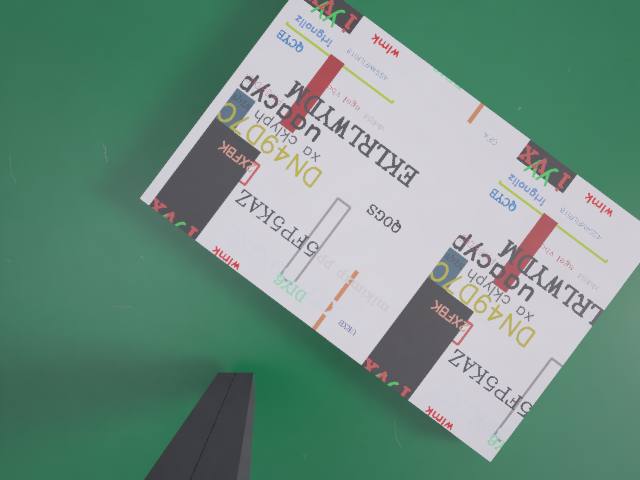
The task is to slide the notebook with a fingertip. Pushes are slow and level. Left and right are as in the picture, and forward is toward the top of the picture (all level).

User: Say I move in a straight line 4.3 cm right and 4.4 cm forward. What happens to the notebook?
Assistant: It slides along with almost no turn.

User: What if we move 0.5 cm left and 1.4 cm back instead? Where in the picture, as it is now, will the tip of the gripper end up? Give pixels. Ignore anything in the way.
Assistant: [220, 426]

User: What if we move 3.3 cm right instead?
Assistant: [345, 382]
